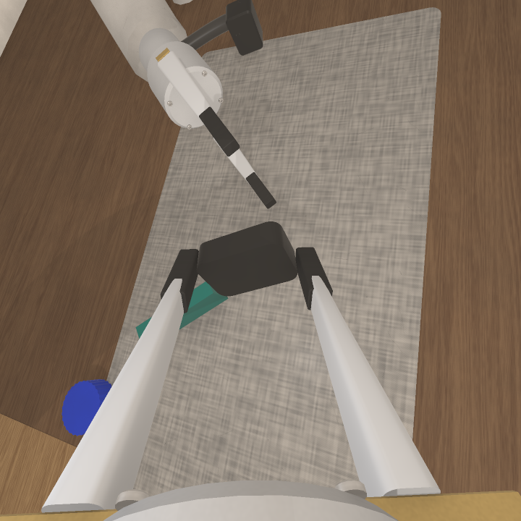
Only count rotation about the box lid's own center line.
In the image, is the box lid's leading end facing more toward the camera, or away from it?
away

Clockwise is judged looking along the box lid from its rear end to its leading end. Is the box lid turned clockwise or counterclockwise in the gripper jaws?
counterclockwise

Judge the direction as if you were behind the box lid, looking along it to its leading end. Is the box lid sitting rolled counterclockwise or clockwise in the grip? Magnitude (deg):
counterclockwise, 24°
